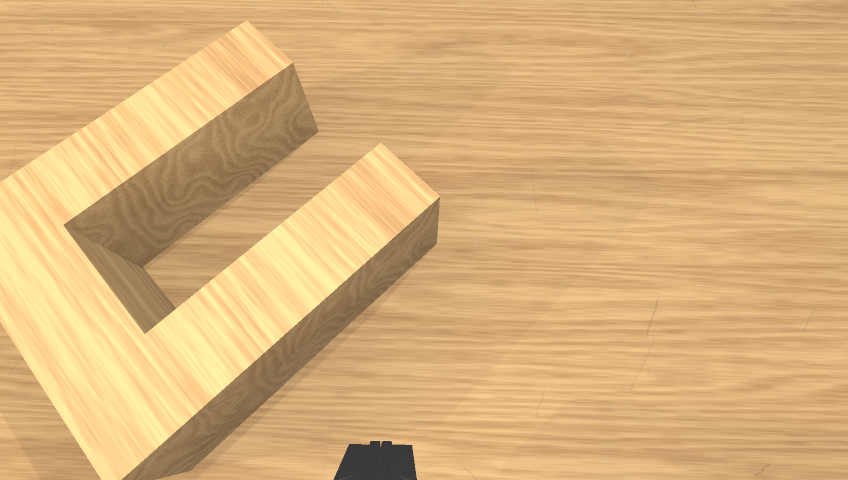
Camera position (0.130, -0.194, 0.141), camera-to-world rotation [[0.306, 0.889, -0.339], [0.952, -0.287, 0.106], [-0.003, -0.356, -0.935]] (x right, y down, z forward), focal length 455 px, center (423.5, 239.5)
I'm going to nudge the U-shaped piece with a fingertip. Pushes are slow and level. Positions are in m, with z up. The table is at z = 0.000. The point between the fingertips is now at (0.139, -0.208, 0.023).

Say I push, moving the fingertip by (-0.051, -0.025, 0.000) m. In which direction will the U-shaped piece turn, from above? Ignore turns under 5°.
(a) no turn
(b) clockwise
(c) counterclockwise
a

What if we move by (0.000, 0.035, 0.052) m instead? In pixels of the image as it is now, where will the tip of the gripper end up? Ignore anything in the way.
(601, 429)
